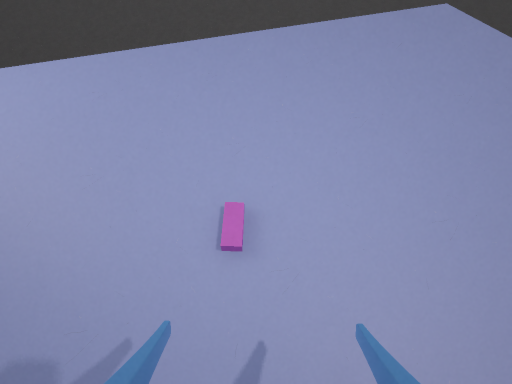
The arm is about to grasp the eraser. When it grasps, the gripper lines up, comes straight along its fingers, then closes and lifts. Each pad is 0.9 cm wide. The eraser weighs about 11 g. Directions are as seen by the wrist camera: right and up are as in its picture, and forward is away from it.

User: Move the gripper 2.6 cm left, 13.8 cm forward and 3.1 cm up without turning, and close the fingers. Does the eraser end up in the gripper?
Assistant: Yes

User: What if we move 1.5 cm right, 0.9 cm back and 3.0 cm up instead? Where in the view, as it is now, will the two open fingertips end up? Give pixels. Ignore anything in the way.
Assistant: (194, 278) and (391, 281)

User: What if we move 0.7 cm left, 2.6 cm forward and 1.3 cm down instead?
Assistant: (172, 327) and (329, 330)

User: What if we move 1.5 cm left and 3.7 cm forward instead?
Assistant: (166, 300) and (314, 302)

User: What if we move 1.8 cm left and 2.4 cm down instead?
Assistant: (137, 370) and (322, 373)
